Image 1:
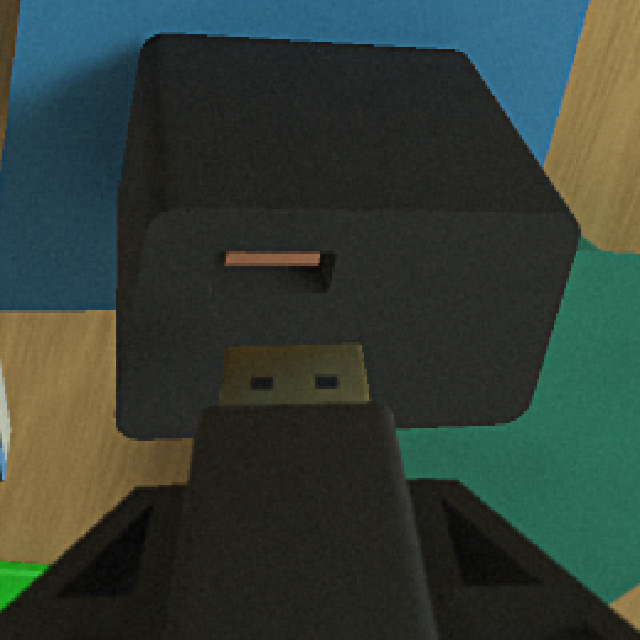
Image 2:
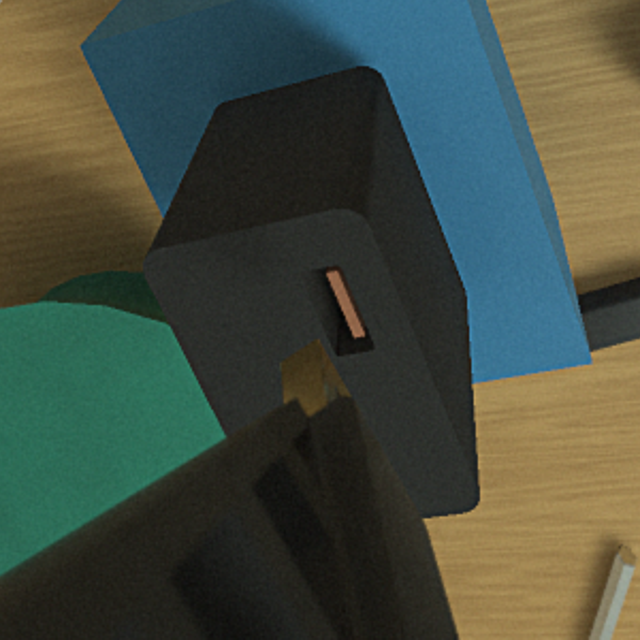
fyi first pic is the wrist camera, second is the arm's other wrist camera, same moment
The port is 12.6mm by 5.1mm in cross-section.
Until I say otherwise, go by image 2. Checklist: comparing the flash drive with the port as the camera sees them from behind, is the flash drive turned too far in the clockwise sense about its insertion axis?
No

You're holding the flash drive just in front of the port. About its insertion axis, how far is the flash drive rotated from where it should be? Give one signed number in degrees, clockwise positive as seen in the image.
-9°

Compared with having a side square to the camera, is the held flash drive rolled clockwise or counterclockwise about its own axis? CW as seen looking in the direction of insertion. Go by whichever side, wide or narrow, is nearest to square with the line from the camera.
counterclockwise

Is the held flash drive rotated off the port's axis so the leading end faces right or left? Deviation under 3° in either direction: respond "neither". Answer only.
left

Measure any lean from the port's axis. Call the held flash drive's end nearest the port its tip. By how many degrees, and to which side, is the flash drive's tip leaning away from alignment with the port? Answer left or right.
11 degrees, left

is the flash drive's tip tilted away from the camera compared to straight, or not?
yes

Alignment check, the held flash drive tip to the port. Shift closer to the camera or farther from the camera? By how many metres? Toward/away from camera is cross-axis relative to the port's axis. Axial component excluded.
0.0000 m
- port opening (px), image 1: (273, 272)
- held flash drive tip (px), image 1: (293, 370)
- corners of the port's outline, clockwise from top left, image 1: (215, 251), (337, 252), (328, 293), (207, 294)
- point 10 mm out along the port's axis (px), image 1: (292, 364)
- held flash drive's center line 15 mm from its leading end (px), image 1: (296, 496)
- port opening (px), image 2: (337, 311)
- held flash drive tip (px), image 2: (327, 399)
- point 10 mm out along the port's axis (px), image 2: (327, 393)
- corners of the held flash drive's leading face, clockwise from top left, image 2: (279, 361), (317, 336), (375, 437), (337, 463)
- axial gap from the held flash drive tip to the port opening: 0.0107 m
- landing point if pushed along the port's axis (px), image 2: (339, 311)
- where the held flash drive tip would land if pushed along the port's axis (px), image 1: (273, 271)

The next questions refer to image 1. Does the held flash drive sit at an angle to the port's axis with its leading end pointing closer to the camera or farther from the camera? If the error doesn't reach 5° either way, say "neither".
farther

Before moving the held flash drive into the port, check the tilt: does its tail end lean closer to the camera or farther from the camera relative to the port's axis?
closer
